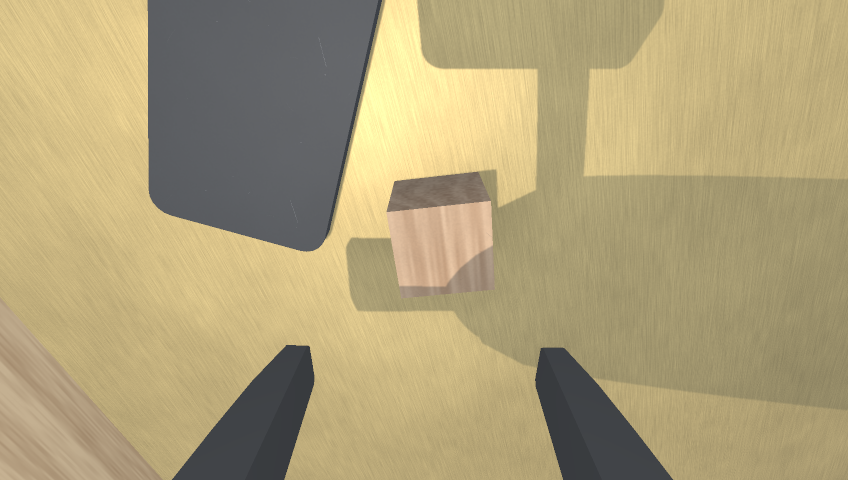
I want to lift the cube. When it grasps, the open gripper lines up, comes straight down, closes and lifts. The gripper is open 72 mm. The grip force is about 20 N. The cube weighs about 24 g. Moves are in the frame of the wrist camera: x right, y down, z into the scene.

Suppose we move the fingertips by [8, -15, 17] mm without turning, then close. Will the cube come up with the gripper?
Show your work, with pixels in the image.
Open fingertips: [349, 304] and [546, 306]
Their height above the table: 37 mm
Way in: clear.
Between the pads: nothing. They close 2 mm short of it.
Answer: No

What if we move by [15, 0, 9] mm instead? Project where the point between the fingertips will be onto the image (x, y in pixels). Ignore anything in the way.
[467, 354]

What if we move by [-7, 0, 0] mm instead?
[401, 362]
